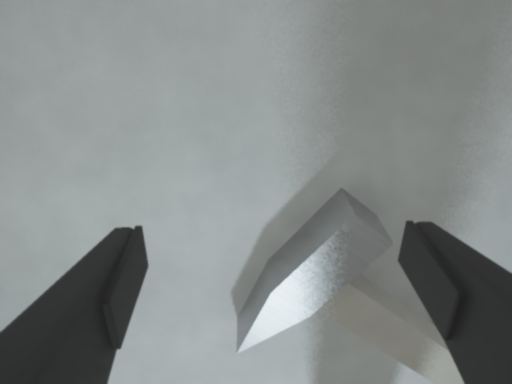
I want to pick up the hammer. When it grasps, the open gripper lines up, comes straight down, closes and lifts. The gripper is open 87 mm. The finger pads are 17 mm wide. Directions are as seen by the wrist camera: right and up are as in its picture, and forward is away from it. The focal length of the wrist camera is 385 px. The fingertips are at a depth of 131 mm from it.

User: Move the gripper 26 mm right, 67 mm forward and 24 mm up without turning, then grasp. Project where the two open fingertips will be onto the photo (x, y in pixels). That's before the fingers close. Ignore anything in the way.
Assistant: (233, 181) and (402, 178)

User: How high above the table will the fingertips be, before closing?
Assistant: 11 mm

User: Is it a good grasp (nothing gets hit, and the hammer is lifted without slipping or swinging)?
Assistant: No
